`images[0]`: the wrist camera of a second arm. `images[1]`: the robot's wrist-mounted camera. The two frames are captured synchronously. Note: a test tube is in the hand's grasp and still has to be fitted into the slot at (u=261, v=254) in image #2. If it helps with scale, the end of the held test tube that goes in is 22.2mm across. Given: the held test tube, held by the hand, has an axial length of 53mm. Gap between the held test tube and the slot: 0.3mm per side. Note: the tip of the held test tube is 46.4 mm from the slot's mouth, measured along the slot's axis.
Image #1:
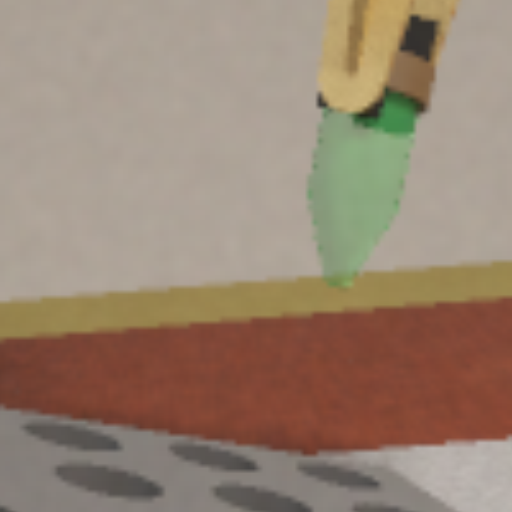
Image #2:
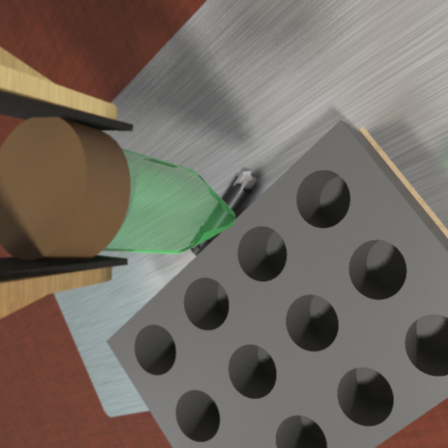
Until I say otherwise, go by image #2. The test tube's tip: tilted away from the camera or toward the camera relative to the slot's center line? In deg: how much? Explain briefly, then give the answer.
If it were straight, the test tube would be seen about 35° from end-on
It's seen about 39° from end-on
Its back end leans 39 - 35 = 4° away from the camera, so its tip points toward the camera
Answer: 4° toward
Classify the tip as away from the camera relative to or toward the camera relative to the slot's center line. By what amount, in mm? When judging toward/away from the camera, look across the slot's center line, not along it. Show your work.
Image #2: tip at (227, 218), slot at (261, 254)
Image #1: tip at (335, 286), slot at (213, 457)
Let g be the gap along the axis, d the offset away from image #2's camera, and s the offset downward in image #2
s ≈ -13.1 mm
In image #2 it looks 8.2 mm out along the axis: 0.51 g + 0.86 d + 0.06 s = 8.2
In image #1 it looks 47.3 mm out along the axis: 0.98 g + 0.05 d - 0.21 s = 47.3
Solving: g = 46.3 mm, d = -17.0 mm
Answer: 17.0 mm toward
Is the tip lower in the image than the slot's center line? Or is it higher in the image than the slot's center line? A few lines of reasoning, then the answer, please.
Tip at (227, 218), slot at (261, 254)
Gap along the axis ≈ 46.4 mm
Pushed straight in, it lands at (297, 218)
Its miss has a component of 32.4 px up in the image
Scale that way ≈ 2.47 px/mm
Offset = 32.4 / 2.47 = 13.1 mm
Answer: Higher
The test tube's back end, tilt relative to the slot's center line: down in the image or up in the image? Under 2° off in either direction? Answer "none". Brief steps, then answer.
Tip at (227, 218)
50 mm back along its center line: (53, 189)
If it were straight, that would be at (66, 218)
The difference has a component of 30.7 px up in the image
At about 5.34 px/mm, that's 30.7 / 5.34 = 5.7 mm
Its back end leans asin(5.7 / 50) = 7° that way, so its tip points down in the image
Answer: Up
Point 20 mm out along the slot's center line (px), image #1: (231, 378)
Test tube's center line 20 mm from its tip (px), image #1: (352, 203)
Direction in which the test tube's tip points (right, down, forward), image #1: [-0.20, 0.97, 0.15]
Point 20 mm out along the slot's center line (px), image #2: (233, 258)
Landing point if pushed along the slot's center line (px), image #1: (291, 467)
